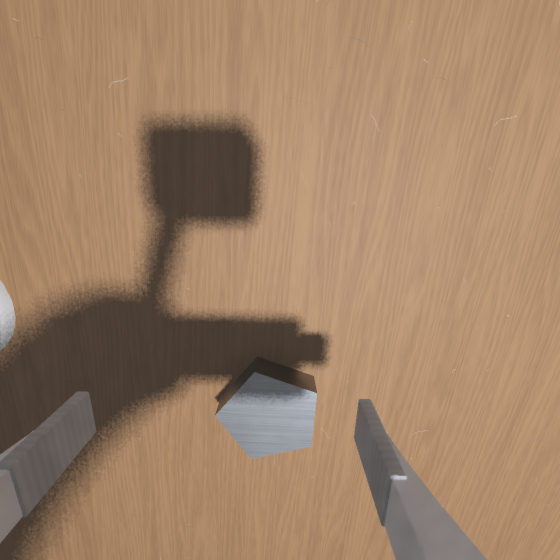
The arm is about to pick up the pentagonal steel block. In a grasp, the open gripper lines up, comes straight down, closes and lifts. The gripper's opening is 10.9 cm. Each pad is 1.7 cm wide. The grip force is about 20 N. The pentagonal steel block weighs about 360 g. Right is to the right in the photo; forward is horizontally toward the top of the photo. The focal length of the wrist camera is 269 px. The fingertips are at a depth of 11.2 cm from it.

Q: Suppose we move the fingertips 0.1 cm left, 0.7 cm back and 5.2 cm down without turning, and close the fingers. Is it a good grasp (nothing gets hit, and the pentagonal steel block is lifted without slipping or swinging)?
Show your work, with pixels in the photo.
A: Open fingertips: (150, 358) and (330, 363)
Their height above the table: 0.8 cm
Way in: clear.
The fingers overlap it by 0.9 cm from their tips.
They only catch its edge, so the first finger pushes it aside.
Answer: No.

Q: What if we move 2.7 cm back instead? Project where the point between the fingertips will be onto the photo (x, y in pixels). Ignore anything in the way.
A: (228, 465)

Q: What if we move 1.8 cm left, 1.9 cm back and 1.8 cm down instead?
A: (198, 420)
